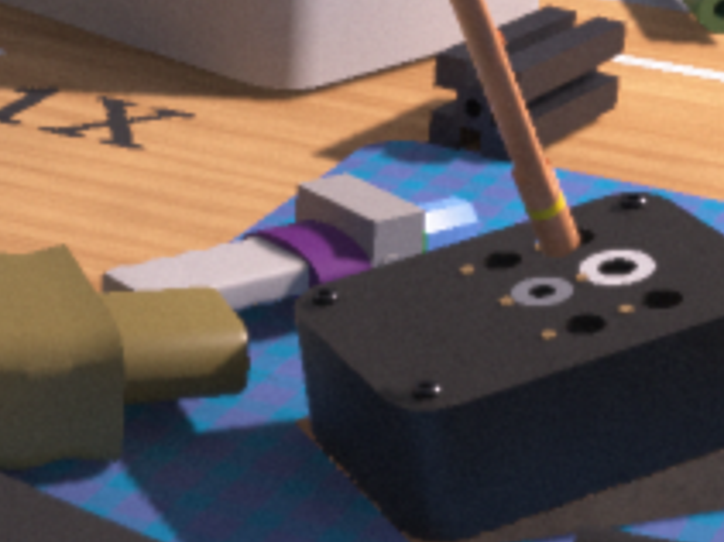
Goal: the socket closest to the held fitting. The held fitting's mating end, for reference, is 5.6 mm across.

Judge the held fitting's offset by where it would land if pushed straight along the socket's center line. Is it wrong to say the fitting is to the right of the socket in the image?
Yes

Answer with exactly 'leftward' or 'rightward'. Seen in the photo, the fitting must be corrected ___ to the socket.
rightward

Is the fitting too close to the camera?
Yes.

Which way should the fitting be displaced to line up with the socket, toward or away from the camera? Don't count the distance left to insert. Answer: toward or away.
away

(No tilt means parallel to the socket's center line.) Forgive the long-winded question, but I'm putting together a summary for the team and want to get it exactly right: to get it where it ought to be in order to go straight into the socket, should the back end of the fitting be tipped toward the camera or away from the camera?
Away

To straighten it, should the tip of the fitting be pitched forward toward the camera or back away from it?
The tip should be pitched forward toward the camera.

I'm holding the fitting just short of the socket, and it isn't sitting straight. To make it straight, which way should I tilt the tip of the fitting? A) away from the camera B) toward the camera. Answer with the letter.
B

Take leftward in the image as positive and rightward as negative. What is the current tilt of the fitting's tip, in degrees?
-12°
